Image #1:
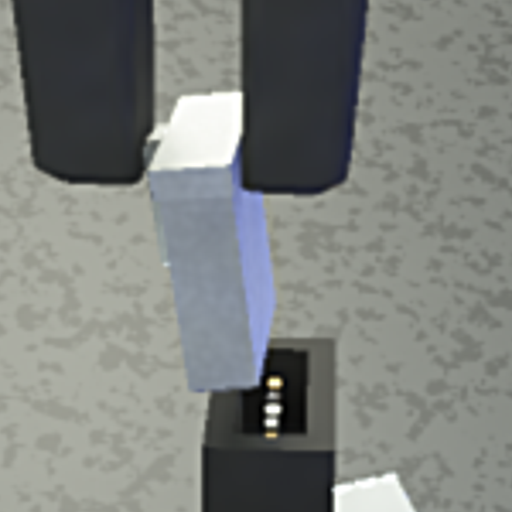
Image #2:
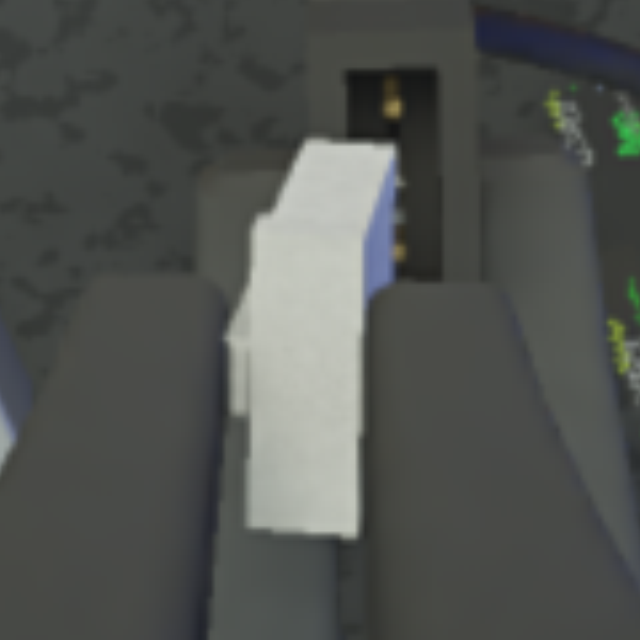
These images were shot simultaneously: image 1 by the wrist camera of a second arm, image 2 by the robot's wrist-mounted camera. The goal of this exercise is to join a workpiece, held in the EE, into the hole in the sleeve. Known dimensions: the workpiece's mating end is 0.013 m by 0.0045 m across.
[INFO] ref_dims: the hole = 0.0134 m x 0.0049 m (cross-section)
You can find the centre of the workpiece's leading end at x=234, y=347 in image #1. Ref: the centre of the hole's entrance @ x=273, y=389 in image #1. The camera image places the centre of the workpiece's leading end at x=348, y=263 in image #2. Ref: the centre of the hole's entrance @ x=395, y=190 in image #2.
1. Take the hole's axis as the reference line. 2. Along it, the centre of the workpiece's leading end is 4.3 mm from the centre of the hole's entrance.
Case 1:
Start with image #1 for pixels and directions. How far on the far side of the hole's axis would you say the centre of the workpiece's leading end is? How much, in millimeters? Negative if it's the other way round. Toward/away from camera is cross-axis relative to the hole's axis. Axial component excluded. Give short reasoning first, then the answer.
Image #1: leading end at x=234, y=347, hole at x=273, y=389
Image #2: leading end at x=348, y=263, hole at x=395, y=190
Let g be the gap along the axis, d the offset away from image #1's camera, and s the offset to the right in image #1
s ≈ -2.7 mm
In image #1 it looks 2.8 mm out along the axis: 0.89 g + 0.45 d + 0.01 s = 2.8
In image #2 it looks 3.5 mm out along the axis: 0.32 g - 0.95 d = 3.5
Solving: g = 4.3 mm, d = -2.2 mm
Answer: -2.2

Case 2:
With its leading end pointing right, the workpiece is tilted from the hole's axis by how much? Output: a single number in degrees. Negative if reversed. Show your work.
Leading end at x=234, y=347
10 mm back along its center line: x=215, y=210
If it were straight, that would be at x=235, y=208
The difference has a component of 20.2 px left
At about 15.4 px/mm, that's 20.2 / 15.4 = 1.3 mm
Its back end leans asin(1.3 / 10) = 7° that way, so its leading end points right
Answer: +7

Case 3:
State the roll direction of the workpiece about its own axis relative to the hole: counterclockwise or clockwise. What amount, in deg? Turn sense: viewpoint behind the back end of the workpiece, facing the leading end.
3 degrees clockwise

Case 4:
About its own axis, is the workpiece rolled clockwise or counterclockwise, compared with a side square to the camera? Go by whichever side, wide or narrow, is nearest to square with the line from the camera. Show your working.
Across its leading end, its midline runs from x=202, y=350 to x=267, y=345
Square to the camera, that would run from x=201, y=352 to x=267, y=343
So it's rolled about 10° clockwise
Answer: Clockwise

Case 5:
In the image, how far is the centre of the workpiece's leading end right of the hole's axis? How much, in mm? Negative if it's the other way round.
-2.7

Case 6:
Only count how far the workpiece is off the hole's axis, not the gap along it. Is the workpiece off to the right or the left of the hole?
It's off to the left.
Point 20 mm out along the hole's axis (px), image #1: x=277, y=114
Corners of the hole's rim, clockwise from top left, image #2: x=344, y=69, x=438, y=66, x=444, y=308, x=353, y=311
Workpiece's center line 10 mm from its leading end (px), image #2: x=321, y=338
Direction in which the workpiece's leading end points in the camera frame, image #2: [0.11, -0.26, 0.96]
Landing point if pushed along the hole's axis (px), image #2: x=347, y=234
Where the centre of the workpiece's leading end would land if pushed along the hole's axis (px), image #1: x=234, y=404

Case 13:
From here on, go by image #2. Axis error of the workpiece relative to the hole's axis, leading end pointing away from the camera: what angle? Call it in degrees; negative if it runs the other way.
0
